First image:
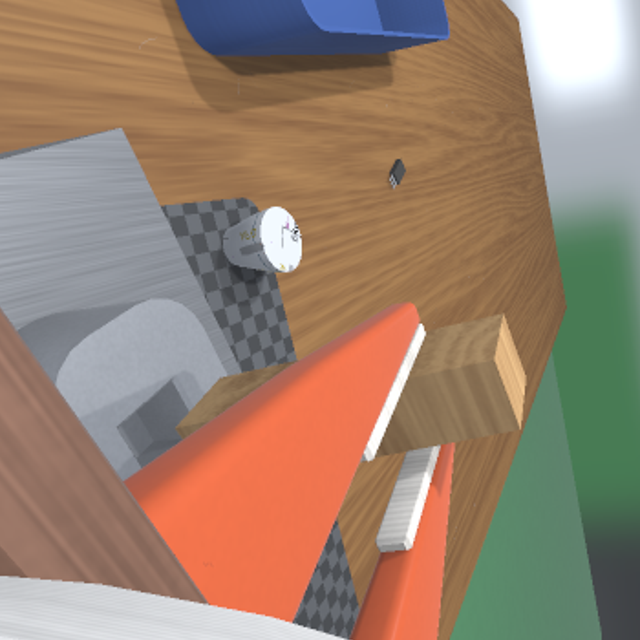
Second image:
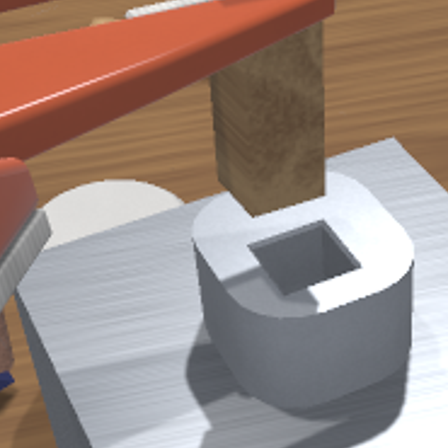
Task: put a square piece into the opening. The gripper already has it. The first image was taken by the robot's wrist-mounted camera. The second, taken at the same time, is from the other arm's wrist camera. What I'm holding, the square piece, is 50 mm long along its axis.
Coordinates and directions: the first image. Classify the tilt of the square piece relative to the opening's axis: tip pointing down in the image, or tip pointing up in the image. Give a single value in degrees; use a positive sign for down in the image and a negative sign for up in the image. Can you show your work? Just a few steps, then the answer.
Tip at (218, 431)
50 mm back along its center line: (508, 370)
If it were straight, that would be at (513, 402)
The difference has a component of 32.4 px up in the image
At about 6.77 px/mm, that's 32.4 / 6.77 = 4.8 mm
Its rear end leans asin(4.8 / 50) = 6° that way, so its tip points down in the image
Answer: 6

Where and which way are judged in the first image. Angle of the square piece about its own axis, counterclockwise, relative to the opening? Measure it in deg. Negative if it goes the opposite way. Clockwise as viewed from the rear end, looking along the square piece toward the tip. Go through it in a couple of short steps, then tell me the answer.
Across its tip, its midline runs from (198, 401) to (237, 459)
Matched to the opening, that would run from (199, 400) to (237, 460)
So it's rolled about 2° counterclockwise
Answer: 2

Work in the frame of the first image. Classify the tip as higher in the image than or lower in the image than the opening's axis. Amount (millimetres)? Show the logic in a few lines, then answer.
Tip at (218, 431), opening at (167, 432)
Gap along the axis ≈ 14.1 mm
Pushed straight in, it lands at (145, 438)
Its miss has a component of 4.1 px down in the image
Scale that way ≈ 5.97 px/mm
Offset = 4.1 / 5.97 = 0.7 mm
Answer: lower, 0.7 mm

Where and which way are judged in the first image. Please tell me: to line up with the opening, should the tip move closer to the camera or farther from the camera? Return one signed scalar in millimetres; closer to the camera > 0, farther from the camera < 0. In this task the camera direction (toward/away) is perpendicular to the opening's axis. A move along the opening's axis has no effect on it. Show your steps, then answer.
The first image: tip at (218, 431), opening at (167, 432)
The second image: tip at (271, 187), opening at (304, 256)
Let g be the gap along the axis, d the offset away from the first image's camera, and s the offset downward in the first image
s ≈ 0.7 mm
In the first image it looks 7.1 mm out along the axis: 0.72 g + 0.69 d = 7.1
In the second image it looks -4.6 mm across the axis (right is positive): 0.98 d - 0.21 s = -4.6
Solving: g = 14.2 mm, d = -4.5 mm
Answer: -4.5

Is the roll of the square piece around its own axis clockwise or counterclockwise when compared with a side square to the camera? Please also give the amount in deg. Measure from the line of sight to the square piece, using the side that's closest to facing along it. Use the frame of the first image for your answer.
counterclockwise, 34°

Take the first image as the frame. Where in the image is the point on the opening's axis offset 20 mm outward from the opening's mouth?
(268, 422)

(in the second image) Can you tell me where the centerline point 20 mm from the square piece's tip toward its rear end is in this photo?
(265, 71)

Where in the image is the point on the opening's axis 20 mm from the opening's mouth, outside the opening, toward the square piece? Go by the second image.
(298, 156)

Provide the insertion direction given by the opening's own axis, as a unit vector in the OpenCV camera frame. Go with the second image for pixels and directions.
[0.02, 0.74, 0.67]

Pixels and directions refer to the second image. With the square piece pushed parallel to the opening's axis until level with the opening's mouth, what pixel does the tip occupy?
(276, 256)

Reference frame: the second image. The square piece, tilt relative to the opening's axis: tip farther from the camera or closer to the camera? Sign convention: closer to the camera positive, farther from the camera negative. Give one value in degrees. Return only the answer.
5

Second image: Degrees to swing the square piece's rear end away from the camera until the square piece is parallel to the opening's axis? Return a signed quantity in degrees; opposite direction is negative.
-5

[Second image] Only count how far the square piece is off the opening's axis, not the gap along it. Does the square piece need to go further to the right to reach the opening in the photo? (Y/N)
Y

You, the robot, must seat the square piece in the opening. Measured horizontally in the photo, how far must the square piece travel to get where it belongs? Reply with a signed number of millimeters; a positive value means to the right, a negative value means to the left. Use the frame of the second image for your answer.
+4.6 mm
